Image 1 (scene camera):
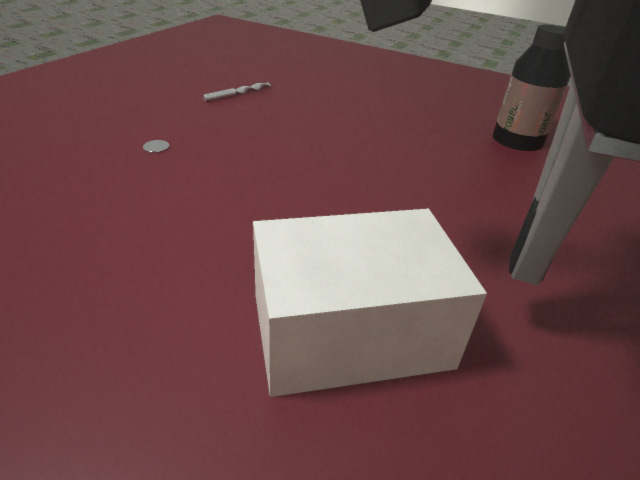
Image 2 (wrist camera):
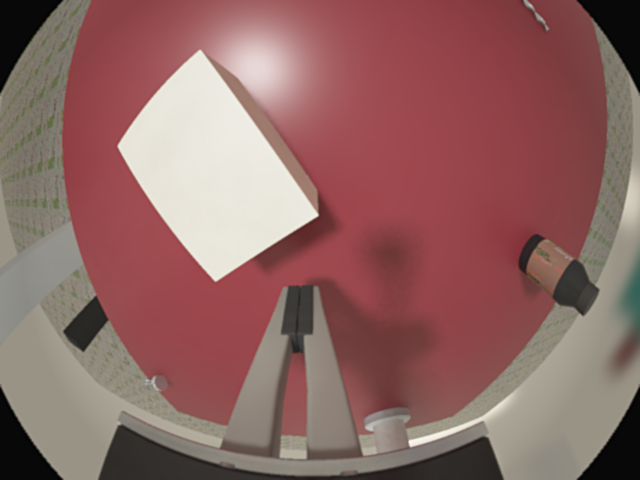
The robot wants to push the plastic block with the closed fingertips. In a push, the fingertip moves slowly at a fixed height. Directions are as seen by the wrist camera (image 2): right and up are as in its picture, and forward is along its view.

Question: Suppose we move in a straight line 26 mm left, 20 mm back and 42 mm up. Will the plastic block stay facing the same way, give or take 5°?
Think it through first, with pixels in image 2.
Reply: The push goes from (301, 295) to (247, 222).
In image 2, it goes mostly up.
The center of mass is at (220, 165). Projected to the push's height, it's at (211, 167).
The push's line passes through the center of mass.
Pushing up, through the center of mass, slides it with almost no turn.
Answer: Yes
